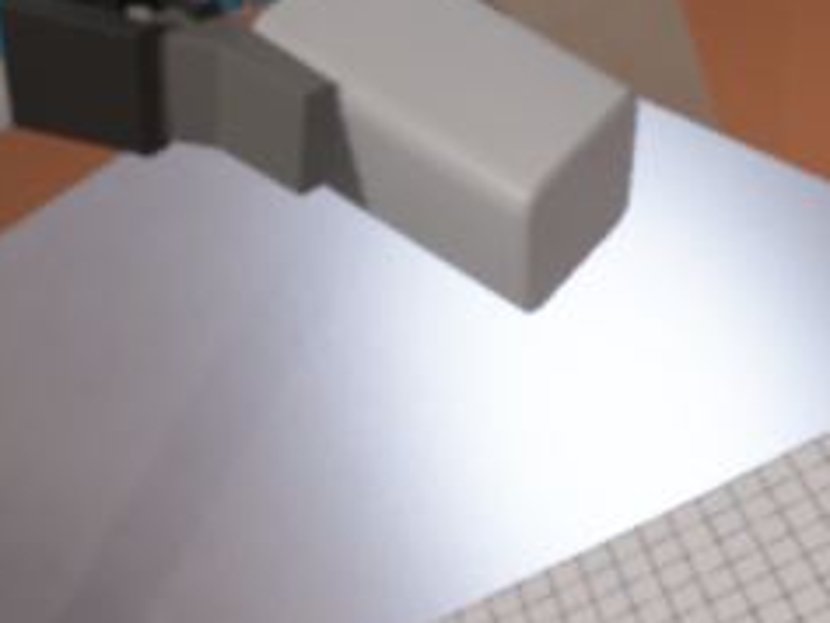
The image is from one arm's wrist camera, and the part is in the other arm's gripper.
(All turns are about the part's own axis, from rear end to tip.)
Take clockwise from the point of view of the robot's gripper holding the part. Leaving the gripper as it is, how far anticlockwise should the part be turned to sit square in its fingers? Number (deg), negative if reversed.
+19

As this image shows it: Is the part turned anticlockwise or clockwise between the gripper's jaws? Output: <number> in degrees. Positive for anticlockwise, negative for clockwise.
+19

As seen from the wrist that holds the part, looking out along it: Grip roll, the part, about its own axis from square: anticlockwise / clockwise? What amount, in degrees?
clockwise, 19 deg

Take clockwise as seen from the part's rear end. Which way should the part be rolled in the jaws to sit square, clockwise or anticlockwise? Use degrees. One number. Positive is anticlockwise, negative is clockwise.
+19
